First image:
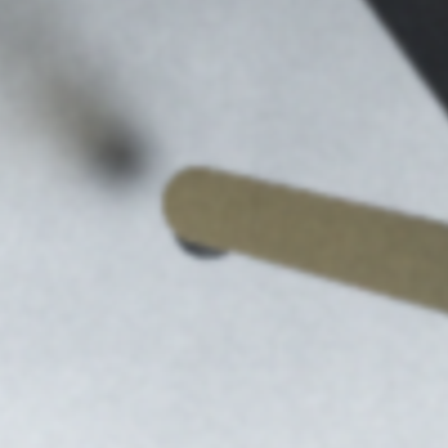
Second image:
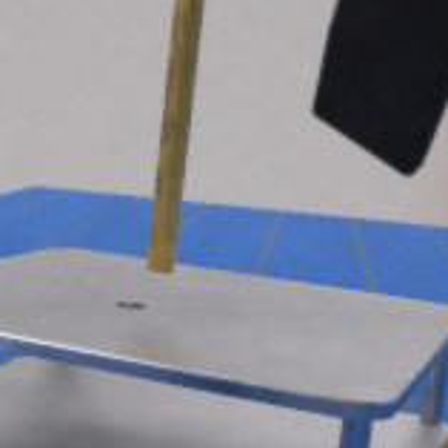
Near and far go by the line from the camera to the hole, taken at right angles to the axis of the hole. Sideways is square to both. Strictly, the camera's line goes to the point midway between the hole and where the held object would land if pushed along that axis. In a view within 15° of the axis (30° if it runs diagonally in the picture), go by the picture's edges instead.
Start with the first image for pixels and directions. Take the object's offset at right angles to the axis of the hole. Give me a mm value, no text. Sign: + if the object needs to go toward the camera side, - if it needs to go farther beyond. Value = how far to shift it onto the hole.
-5.5

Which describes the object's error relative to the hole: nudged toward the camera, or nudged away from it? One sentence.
It's nudged toward the camera.

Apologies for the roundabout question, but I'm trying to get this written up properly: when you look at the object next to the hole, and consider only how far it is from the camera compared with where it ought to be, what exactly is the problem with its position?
It's too close to the camera

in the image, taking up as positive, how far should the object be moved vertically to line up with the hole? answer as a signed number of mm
-0.8 mm

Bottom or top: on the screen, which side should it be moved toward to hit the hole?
bottom

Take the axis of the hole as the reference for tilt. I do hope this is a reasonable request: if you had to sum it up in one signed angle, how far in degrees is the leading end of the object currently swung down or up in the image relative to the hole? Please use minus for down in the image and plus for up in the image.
-4°
